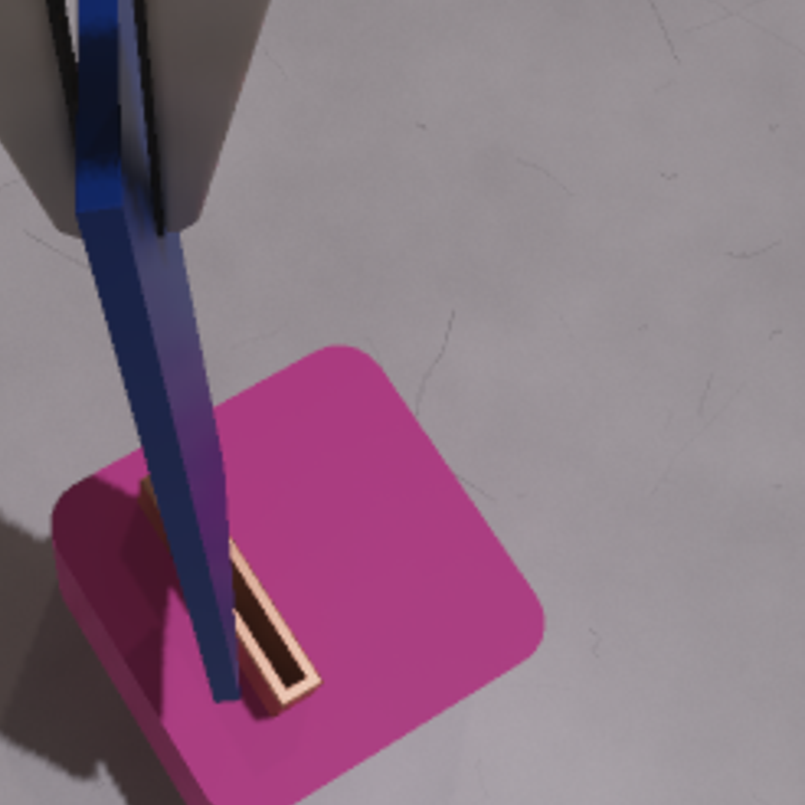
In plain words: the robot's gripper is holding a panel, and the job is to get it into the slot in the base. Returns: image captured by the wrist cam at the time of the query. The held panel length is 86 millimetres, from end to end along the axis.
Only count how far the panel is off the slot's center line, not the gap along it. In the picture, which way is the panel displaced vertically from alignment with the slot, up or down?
Down
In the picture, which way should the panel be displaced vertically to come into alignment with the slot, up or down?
Up
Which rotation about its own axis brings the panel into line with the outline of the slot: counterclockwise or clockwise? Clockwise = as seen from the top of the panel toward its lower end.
Counterclockwise
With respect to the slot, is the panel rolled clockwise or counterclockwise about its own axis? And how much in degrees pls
Clockwise, 28°
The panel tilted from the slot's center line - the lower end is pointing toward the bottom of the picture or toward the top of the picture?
Down
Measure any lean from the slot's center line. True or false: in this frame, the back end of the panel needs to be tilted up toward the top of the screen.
False
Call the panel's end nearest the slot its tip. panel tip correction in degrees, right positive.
-11
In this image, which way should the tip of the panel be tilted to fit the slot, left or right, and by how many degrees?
Left, 11 degrees
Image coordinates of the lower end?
(219, 579)
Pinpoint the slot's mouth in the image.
(230, 578)
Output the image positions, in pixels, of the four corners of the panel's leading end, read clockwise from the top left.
(201, 471), (224, 468), (240, 701), (214, 704)
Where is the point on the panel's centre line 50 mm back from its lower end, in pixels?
(164, 339)
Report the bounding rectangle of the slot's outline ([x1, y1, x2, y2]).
[155, 471, 307, 690]
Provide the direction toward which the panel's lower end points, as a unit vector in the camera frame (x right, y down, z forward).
[0.15, 0.50, 0.85]
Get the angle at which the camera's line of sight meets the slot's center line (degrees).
16°
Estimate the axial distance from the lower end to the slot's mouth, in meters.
0.017 m
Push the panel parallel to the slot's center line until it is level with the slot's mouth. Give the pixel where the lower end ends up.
(210, 607)
